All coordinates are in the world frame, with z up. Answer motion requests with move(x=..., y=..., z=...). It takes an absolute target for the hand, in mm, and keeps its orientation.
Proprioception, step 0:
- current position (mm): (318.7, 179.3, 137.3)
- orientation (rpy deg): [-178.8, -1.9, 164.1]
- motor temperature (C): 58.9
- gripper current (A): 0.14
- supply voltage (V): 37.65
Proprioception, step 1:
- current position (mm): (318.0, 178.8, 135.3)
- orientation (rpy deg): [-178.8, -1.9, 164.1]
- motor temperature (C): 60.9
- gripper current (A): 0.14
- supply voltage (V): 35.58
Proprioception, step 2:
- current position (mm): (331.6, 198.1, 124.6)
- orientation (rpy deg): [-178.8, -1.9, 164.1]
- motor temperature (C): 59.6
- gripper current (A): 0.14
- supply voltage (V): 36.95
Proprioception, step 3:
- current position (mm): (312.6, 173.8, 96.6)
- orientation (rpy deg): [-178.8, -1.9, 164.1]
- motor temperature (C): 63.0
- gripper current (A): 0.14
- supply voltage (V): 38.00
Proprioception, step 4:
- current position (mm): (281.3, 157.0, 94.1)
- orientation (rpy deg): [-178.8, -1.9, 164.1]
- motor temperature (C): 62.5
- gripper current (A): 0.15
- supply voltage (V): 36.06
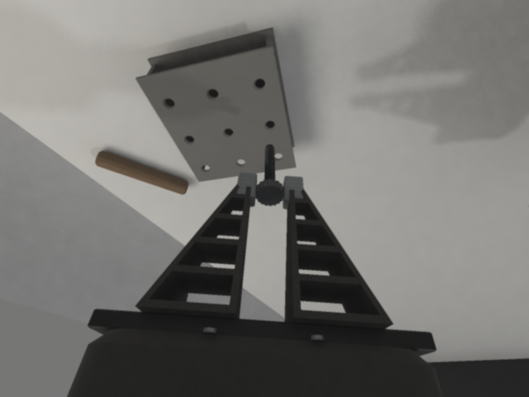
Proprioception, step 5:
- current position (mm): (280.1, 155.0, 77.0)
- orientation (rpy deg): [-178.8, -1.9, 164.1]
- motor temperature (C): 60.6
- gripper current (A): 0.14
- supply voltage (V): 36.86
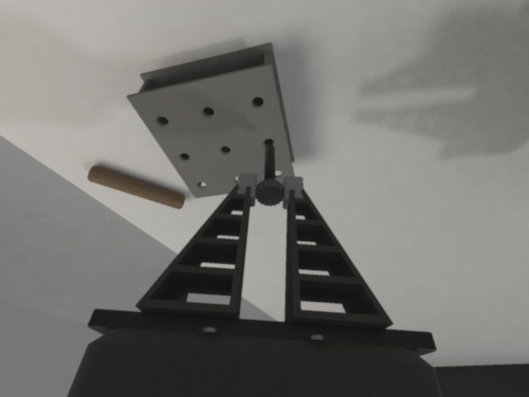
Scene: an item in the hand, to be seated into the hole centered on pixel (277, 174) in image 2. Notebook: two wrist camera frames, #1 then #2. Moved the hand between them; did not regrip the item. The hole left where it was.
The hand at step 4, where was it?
(281.3, 157.0, 94.1)
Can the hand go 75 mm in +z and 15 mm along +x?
move(x=295.1, y=155.0, z=152.0)
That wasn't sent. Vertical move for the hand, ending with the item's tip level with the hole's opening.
move(x=280.1, y=155.0, z=58.9)
